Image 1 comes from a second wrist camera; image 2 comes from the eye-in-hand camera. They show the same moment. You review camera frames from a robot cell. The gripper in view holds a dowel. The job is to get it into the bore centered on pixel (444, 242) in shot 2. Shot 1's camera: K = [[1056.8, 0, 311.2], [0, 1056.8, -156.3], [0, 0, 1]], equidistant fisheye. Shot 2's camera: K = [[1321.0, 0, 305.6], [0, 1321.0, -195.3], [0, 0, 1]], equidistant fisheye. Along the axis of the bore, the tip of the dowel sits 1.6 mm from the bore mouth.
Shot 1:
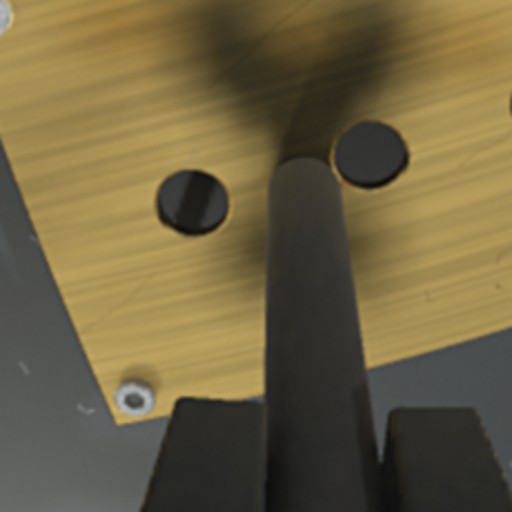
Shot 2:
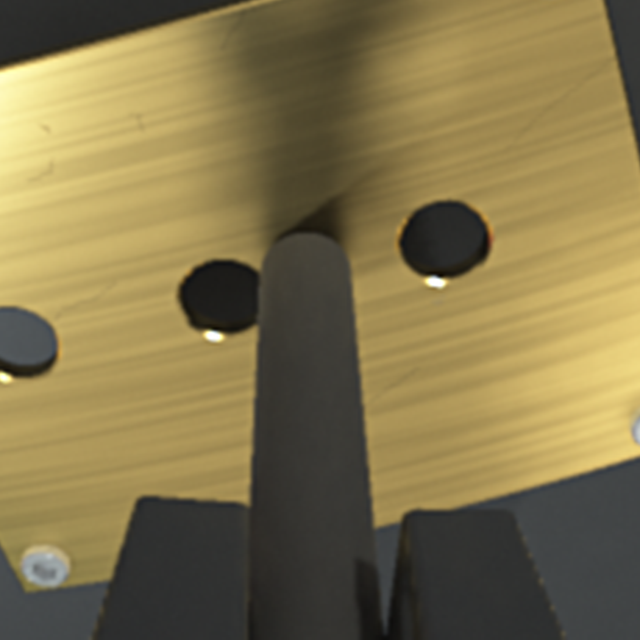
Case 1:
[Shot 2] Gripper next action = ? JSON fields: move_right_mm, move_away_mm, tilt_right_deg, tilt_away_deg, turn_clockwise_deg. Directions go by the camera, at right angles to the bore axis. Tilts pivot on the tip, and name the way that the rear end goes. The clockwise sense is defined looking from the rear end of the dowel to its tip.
{"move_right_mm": 16.6, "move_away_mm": -0.7, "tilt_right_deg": 0, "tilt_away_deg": 3, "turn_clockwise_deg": 0}
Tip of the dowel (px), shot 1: (304, 191)
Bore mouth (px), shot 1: (192, 204)
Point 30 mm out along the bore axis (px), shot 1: (172, 298)
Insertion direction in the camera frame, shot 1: [-0.02, -0.06, 1.00]
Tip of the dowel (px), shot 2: (305, 273)
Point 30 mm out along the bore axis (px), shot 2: (478, 385)
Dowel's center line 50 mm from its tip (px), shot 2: (311, 539)
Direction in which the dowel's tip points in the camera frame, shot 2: [-0.01, -0.13, 0.99]
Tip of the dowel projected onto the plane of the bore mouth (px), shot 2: (305, 266)
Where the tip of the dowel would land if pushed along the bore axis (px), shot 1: (304, 187)
